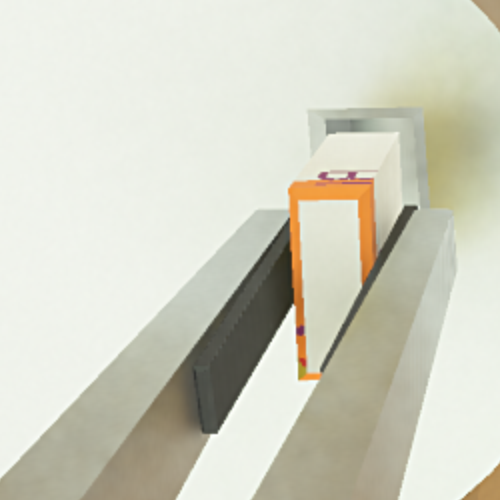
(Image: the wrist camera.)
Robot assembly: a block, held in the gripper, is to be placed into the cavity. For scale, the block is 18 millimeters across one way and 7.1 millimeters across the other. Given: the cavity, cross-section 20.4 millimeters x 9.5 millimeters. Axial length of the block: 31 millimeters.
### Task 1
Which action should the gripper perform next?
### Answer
Swing the block's rear end 7° left and 2° toward the bottom of the picture, pivoting on its leading end. Move the block 1.1 mm toward the bottom of the picture. Then slide it straight in.
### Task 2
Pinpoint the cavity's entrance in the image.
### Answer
(373,212)
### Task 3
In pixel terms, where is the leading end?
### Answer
(369,214)
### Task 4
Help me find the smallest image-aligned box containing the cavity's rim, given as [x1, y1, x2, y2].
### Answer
[321, 120, 423, 302]
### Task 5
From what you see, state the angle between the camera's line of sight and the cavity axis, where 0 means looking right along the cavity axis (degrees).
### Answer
20
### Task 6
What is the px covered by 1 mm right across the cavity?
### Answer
9.2
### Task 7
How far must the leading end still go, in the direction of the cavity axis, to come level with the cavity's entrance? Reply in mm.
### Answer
5.2 mm
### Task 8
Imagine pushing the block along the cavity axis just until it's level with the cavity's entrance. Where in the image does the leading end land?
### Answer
(380,202)
